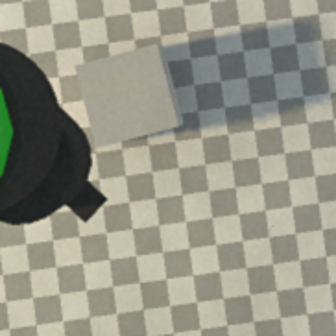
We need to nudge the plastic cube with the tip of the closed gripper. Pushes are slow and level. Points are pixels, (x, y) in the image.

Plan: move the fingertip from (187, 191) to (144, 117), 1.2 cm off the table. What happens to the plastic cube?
It slides along with almost no turn.
